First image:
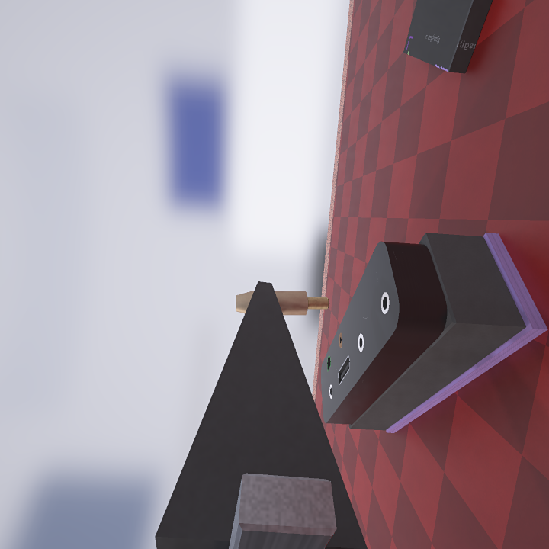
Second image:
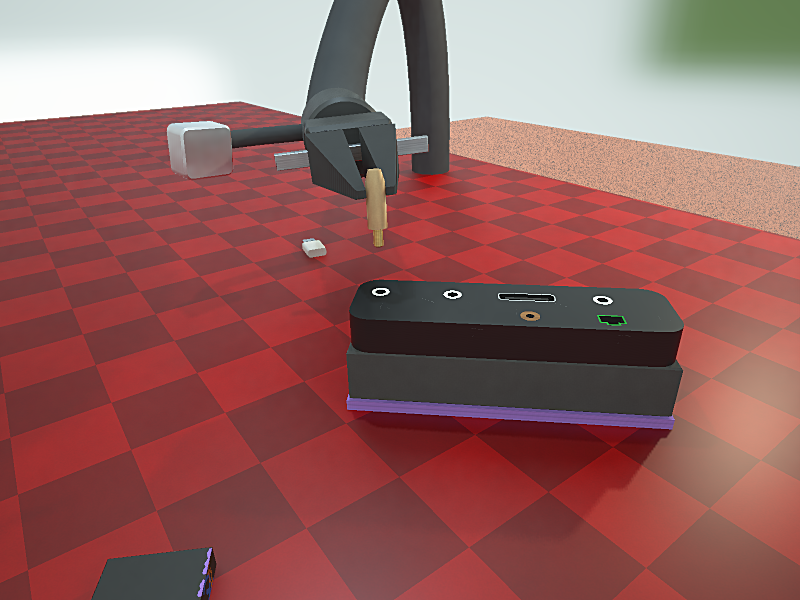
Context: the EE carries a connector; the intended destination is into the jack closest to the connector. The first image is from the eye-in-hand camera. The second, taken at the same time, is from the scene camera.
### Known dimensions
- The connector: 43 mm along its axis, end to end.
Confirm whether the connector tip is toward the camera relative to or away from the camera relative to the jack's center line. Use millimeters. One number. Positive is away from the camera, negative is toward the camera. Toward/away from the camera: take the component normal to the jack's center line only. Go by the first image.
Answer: -1.7
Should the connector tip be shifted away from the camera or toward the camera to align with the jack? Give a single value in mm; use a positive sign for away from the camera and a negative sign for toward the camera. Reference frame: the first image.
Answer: 1.7
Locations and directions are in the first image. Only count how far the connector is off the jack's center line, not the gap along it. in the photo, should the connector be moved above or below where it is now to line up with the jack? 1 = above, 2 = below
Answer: 1
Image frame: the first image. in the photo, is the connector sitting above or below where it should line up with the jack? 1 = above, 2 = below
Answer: 2
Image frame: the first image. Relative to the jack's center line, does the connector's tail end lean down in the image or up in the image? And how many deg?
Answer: Down, 3.3°
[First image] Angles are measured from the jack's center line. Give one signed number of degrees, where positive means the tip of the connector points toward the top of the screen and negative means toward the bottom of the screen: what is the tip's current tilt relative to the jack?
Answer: 3.3
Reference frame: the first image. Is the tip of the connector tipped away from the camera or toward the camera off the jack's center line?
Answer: Away
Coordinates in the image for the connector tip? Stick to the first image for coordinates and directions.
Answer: (328, 303)
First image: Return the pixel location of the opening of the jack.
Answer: (385, 303)
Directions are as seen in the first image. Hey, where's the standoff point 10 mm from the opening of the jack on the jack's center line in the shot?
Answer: (364, 301)
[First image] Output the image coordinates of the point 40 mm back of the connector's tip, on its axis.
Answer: (242, 303)
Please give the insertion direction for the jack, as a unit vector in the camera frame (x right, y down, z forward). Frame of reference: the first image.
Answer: [1.00, 0.06, 0.04]
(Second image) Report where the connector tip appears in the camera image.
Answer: (378, 246)
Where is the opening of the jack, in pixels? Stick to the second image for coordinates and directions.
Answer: (380, 291)
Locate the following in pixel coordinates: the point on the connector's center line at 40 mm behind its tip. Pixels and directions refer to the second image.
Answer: (374, 175)
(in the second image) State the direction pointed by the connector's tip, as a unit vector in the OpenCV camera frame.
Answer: [0.04, 0.93, 0.35]
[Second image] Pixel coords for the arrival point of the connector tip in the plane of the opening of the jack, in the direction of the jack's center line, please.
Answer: (380, 290)
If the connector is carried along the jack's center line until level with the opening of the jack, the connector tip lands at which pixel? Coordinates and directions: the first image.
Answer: (386, 306)
